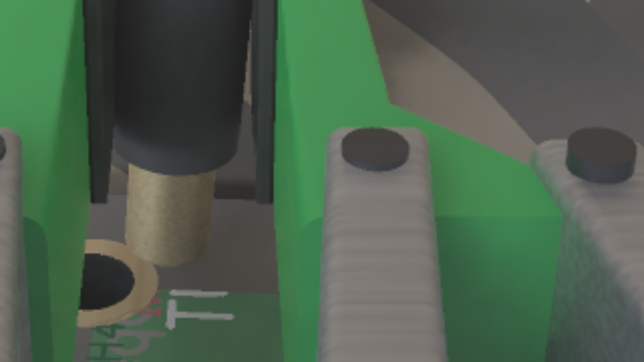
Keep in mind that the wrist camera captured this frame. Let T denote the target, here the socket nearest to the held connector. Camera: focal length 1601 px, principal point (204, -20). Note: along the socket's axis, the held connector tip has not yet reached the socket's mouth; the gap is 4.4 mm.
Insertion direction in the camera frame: [-0.02, 0.88, 0.47]
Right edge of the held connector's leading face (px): (195, 249)
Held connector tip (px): (166, 248)
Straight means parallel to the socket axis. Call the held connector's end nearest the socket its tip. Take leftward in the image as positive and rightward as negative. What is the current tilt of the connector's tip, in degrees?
3°
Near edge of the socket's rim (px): (88, 310)
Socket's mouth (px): (89, 281)
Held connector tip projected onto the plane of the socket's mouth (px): (166, 281)
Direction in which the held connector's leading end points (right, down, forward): [-0.07, 0.88, 0.47]
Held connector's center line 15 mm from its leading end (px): (175, 129)
